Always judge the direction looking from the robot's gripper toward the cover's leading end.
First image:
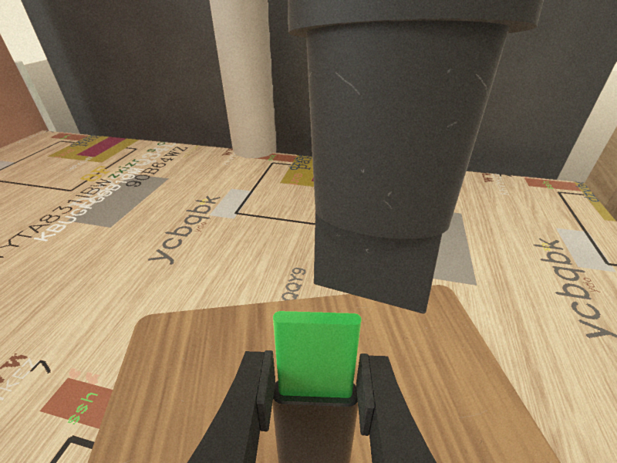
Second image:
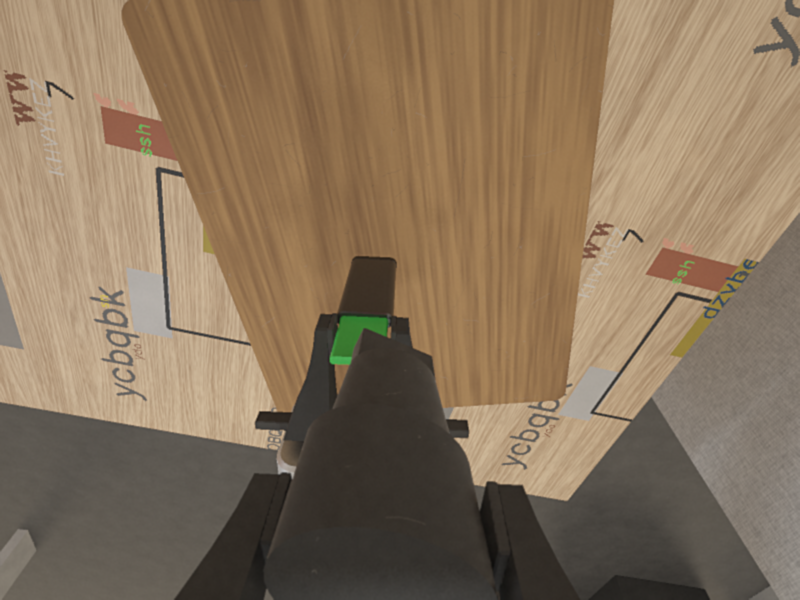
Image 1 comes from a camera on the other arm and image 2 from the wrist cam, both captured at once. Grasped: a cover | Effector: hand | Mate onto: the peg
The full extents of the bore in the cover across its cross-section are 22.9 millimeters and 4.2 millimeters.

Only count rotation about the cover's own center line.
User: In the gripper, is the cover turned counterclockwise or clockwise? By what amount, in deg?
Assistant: Clockwise, 22°

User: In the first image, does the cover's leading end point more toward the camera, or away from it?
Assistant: Away

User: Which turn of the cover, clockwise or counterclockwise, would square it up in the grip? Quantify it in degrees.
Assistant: Counterclockwise, 22°
